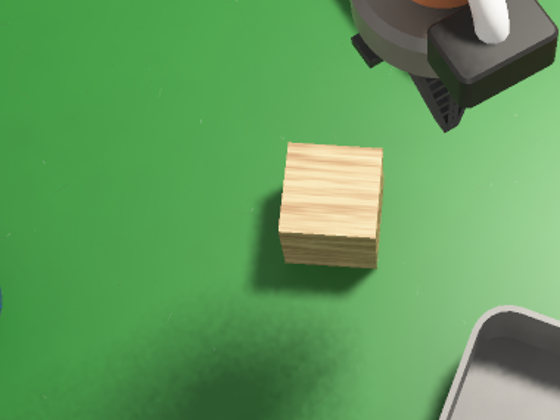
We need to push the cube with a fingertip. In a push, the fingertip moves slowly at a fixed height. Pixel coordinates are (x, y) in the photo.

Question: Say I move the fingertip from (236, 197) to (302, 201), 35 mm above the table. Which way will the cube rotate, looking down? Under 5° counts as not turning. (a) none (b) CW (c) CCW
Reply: a
